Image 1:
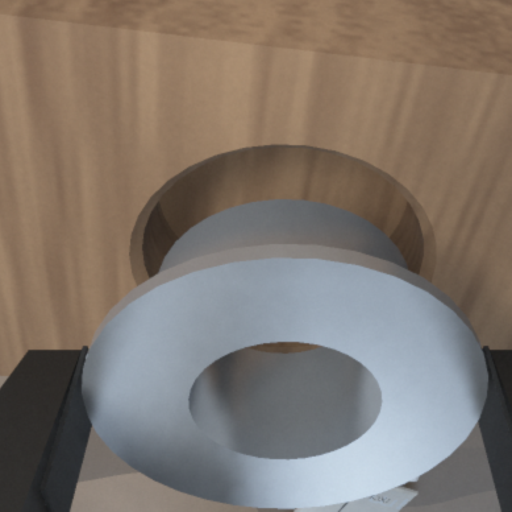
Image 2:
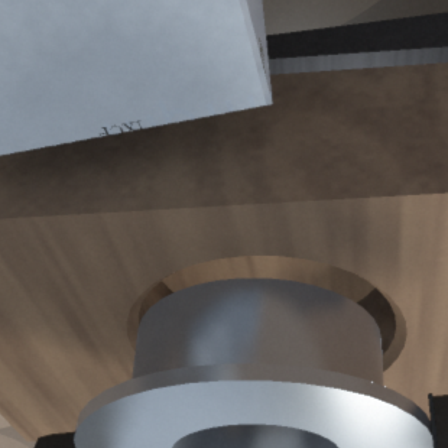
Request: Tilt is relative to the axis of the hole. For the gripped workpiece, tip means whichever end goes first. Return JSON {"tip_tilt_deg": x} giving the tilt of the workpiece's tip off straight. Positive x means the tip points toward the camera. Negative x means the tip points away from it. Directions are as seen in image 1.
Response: {"tip_tilt_deg": -3}
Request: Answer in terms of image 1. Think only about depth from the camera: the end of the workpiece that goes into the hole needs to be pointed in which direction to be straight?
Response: Toward the camera
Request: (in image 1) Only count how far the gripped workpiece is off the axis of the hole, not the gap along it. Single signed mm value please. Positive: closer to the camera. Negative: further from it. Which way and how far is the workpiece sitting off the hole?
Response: -3
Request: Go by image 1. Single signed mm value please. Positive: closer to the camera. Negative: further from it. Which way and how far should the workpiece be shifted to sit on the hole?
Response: 3
